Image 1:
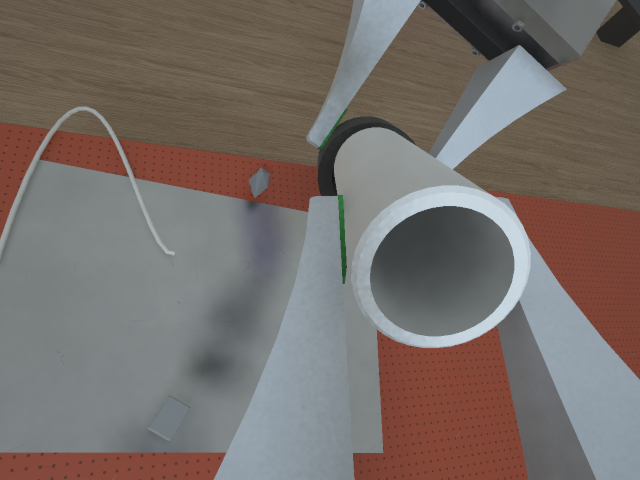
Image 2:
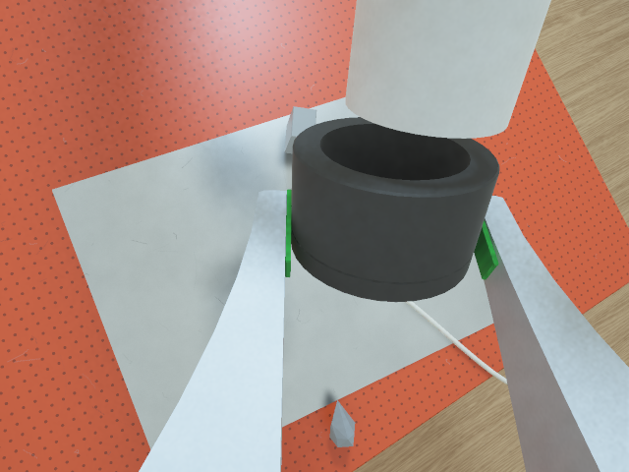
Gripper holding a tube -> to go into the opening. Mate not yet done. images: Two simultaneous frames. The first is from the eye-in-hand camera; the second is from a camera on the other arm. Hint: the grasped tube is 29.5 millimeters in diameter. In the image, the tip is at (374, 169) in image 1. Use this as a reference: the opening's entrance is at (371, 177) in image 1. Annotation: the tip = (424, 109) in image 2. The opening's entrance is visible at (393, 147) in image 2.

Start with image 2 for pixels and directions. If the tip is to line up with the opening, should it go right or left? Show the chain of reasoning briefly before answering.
Tip at (424, 109), opening at (393, 147)
Gap along the axis ≈ 9.3 mm
Pushed straight in, it lands at (415, 156)
Its miss has a component of 22.4 px right
Scale that way ≈ 5.03 px/mm
Offset = 22.4 / 5.03 = 4.5 mm
Final answer: Left

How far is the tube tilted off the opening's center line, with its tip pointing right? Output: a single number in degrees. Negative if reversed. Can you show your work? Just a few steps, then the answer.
Tip at (424, 109)
10 mm back along its center line: (437, 50)
If it were straight, that would be at (435, 50)
The difference has a component of 1.6 px right
At about 5.97 px/mm, that's 1.6 / 5.97 = 0.3 mm
Its rear end leans asin(0.3 / 10) = 2° that way, so its tip points left
Final answer: -2

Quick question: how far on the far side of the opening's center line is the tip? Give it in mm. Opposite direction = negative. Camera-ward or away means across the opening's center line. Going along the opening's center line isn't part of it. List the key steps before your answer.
Image 2: tip at (424, 109), opening at (393, 147)
Image 1: tip at (374, 169), opening at (371, 177)
Let g be the gap along the axis, d the offset away from image 2's camera, and s the offset to the right in image 2
s ≈ 4.5 mm
In image 2 it looks 7.6 mm out along the axis: 0.94 g + 0.35 d - 0.01 s = 7.6
In image 1 it looks 2.5 mm across the axis (right is positive): -0.99 d - 0.13 s = 2.5
Solving: g = 9.3 mm, d = -3.1 mm
Final answer: -3.1
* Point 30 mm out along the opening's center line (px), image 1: (382, 199)
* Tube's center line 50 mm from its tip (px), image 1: (398, 207)
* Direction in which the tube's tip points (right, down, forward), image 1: [0.00, -0.35, 0.94]
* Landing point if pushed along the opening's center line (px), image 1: (371, 163)
